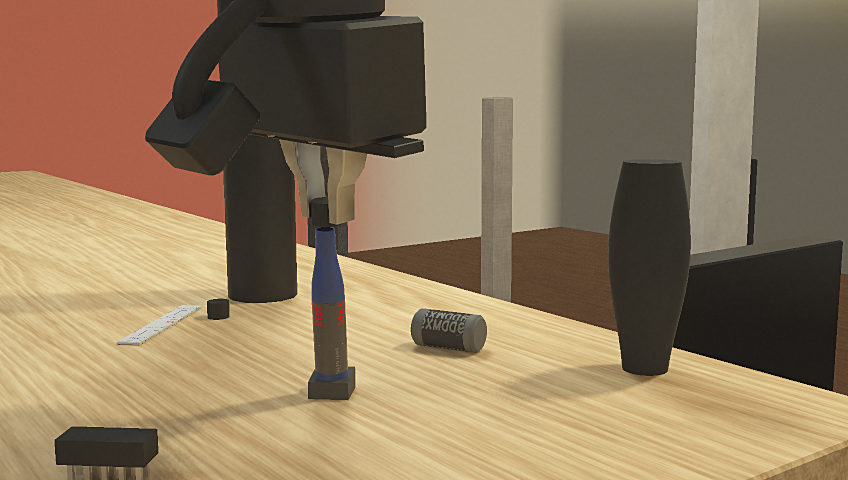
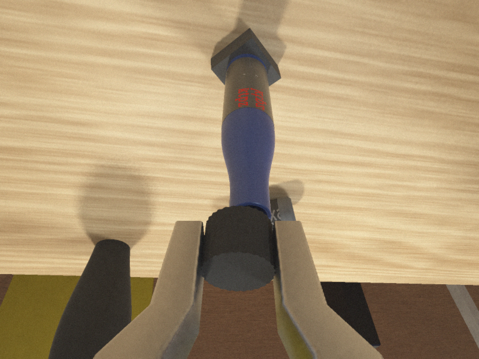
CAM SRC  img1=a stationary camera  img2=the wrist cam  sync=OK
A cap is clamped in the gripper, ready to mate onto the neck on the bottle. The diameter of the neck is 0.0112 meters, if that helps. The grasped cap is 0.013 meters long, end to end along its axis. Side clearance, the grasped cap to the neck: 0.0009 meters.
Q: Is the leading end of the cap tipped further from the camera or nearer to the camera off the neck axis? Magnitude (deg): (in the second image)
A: 1.4 degrees nearer
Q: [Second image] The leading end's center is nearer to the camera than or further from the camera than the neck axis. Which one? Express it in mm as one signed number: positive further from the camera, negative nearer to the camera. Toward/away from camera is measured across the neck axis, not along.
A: -1
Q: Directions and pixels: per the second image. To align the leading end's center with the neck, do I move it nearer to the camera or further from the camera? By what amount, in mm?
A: 1 mm further
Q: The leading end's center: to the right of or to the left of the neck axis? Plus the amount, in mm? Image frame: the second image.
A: 3 mm left
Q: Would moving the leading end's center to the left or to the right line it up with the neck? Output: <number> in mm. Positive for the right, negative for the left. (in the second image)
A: 3
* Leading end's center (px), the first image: (327, 223)
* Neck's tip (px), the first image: (324, 229)
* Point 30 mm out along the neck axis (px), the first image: (322, 176)
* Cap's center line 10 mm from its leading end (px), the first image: (326, 205)
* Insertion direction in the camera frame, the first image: [0.02, 0.96, 0.28]
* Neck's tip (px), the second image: (250, 217)
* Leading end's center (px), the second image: (239, 227)
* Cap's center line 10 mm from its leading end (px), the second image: (238, 262)
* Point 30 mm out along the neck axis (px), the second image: (253, 333)
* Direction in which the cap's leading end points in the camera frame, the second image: [0.02, -0.69, 0.73]
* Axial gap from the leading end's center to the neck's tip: 4 mm
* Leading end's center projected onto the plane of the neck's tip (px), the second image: (239, 215)
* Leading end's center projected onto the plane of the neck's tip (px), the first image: (327, 230)
